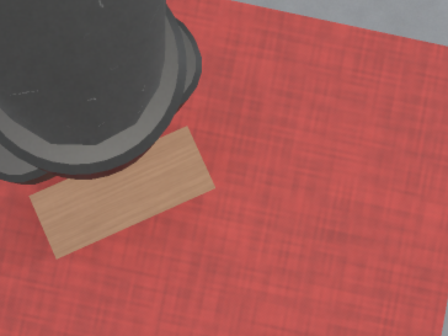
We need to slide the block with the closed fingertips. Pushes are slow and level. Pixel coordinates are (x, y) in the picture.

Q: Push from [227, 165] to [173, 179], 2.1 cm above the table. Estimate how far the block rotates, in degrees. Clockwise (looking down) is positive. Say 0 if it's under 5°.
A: 0
